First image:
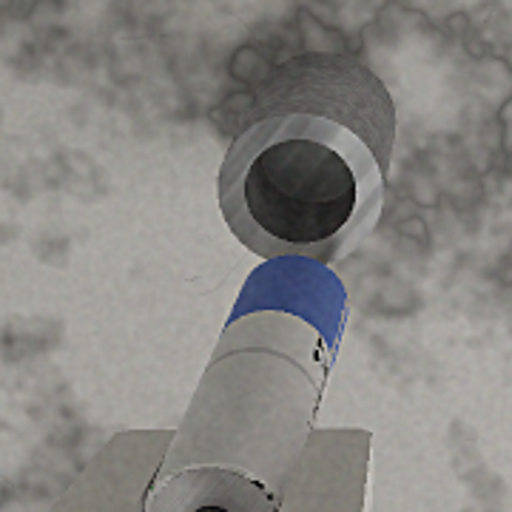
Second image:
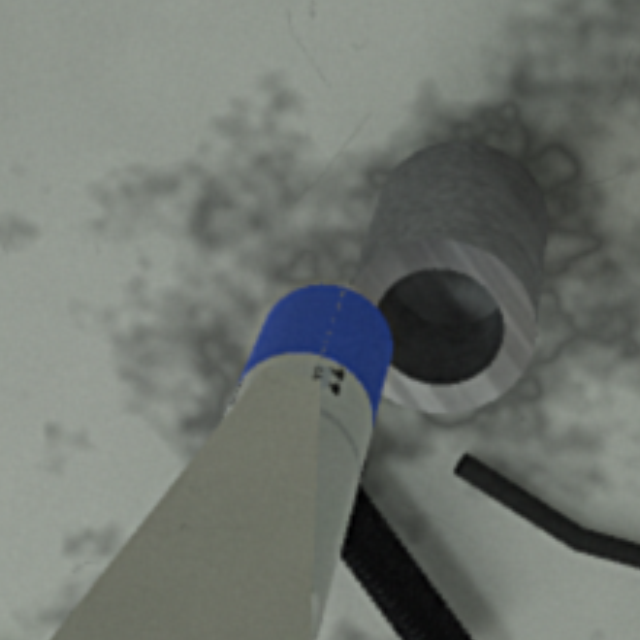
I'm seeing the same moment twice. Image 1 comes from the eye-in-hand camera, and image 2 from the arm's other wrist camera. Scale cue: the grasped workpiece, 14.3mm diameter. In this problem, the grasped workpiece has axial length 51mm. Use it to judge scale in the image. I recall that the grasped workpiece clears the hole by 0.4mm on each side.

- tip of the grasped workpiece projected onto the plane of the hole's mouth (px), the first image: [304, 270]
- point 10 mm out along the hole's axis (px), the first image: [291, 220]
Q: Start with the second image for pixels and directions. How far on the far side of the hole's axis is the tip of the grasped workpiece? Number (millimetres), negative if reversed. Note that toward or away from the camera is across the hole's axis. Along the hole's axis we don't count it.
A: 0
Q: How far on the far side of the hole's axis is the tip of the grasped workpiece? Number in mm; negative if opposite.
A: 0
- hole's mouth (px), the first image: [300, 191]
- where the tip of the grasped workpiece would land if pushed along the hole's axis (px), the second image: [342, 298]
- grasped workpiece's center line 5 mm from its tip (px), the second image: [319, 364]
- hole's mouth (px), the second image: [438, 327]
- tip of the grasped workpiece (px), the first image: [294, 303]
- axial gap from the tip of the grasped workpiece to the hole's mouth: 11 mm
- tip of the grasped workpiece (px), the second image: [327, 342]
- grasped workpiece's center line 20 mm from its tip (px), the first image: [267, 378]
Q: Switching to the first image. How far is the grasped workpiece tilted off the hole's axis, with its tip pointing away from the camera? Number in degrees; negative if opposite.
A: -1
